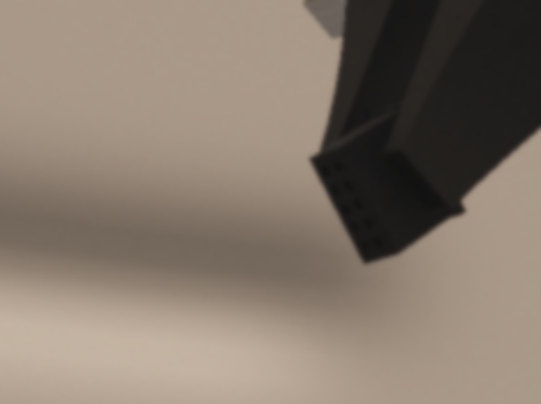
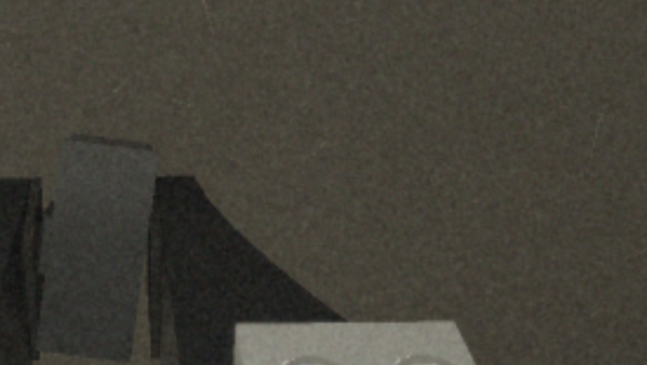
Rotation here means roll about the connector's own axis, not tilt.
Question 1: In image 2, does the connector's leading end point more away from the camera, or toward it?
away
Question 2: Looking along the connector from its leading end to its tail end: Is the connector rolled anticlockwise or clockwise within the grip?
anticlockwise
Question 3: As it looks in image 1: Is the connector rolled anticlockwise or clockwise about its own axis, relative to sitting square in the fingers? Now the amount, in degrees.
anticlockwise, 8°
